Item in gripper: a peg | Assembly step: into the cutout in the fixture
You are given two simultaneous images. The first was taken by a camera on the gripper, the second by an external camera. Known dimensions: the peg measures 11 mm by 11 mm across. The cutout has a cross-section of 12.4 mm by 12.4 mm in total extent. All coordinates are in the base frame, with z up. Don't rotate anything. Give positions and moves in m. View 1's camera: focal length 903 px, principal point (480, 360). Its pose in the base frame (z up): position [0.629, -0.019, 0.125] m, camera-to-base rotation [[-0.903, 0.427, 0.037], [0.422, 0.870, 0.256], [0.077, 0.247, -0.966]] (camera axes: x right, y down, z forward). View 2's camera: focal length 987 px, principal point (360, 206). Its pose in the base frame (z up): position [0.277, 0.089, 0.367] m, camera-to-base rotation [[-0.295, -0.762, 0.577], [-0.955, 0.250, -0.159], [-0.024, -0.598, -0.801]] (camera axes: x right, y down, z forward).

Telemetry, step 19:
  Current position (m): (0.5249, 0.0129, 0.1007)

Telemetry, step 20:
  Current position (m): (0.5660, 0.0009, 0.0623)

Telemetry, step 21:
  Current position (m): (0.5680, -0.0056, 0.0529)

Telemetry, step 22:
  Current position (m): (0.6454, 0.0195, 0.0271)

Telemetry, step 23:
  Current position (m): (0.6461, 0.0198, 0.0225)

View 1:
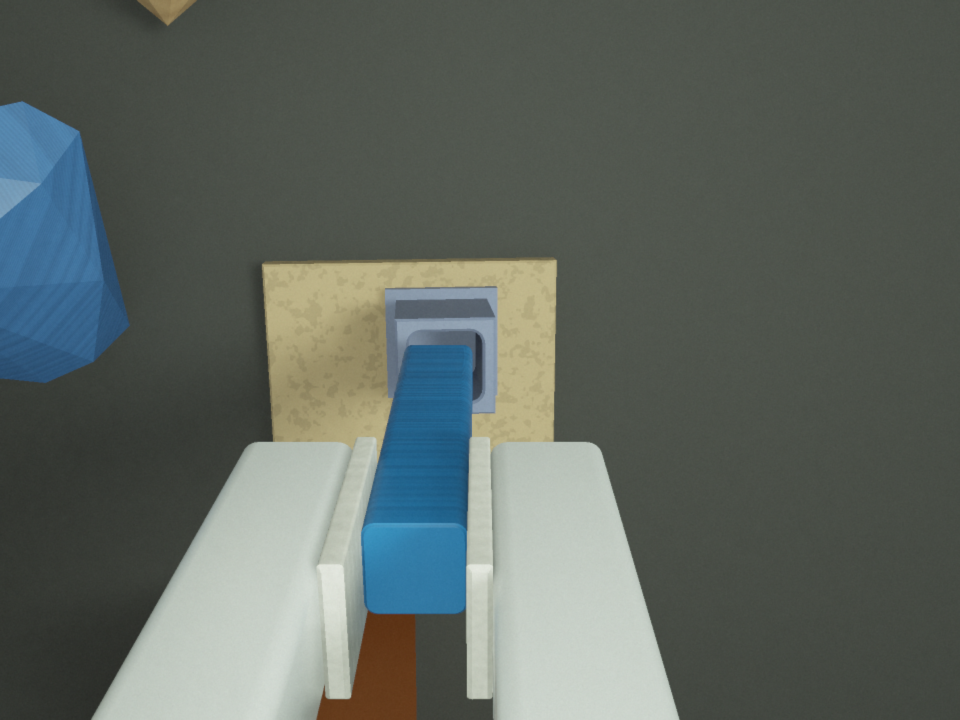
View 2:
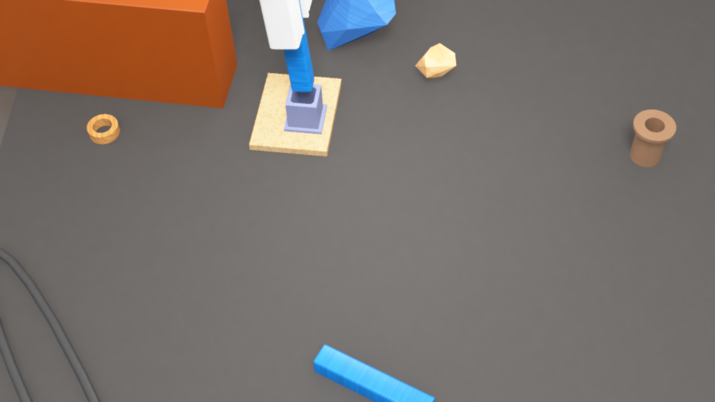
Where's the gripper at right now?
(0.6461, 0.0198, 0.0225)
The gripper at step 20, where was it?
(0.5660, 0.0009, 0.0623)
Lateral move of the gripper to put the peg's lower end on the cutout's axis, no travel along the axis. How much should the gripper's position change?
(-0.0013, 0.0007, 0.0000)
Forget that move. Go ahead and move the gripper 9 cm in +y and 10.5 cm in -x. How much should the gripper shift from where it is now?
(-0.1050, 0.0900, 0.0000)
